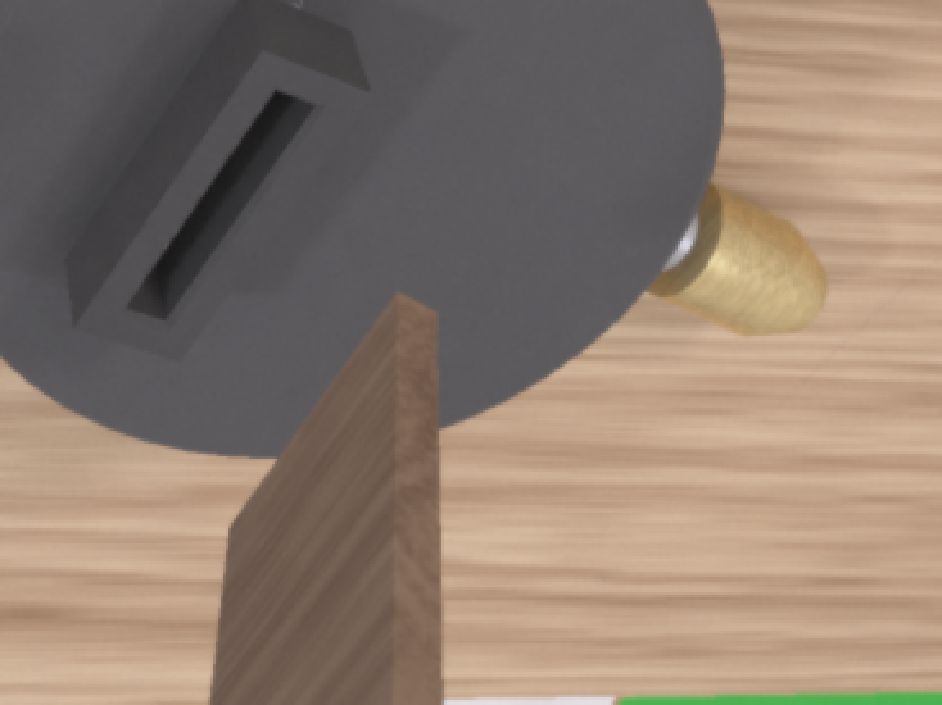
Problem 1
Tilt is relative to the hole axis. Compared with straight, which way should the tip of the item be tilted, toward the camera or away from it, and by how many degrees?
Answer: Toward the camera, 10°
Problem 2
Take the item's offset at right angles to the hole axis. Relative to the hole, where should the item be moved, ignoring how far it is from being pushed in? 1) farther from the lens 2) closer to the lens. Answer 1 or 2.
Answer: 1
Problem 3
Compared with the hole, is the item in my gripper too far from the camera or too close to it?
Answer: It's too close to the camera.
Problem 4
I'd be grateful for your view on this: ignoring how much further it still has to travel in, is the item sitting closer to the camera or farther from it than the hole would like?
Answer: closer
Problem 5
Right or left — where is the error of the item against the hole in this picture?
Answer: Right
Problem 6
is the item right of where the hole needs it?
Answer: yes
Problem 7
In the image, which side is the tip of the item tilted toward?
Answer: Right
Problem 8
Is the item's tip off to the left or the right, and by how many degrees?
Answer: The right, 11°
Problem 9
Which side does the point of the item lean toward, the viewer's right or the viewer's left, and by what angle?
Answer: The viewer's right, 11°
